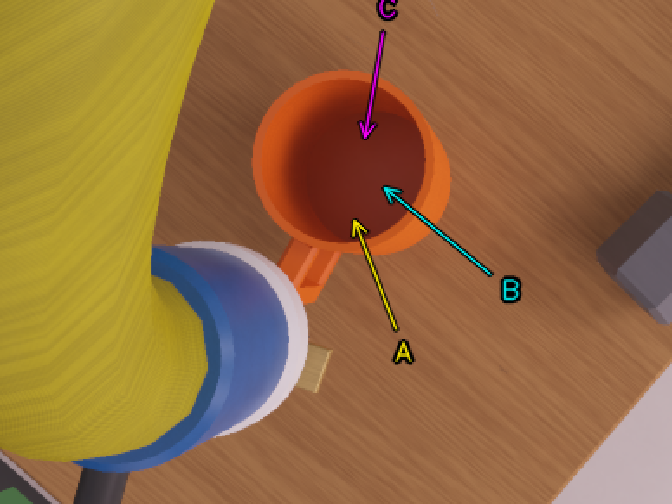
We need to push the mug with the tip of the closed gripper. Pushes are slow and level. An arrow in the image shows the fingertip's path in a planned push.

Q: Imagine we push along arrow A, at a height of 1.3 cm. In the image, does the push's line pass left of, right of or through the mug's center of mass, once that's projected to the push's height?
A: Left of it

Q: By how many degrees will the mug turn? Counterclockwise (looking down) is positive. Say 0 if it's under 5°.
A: -28
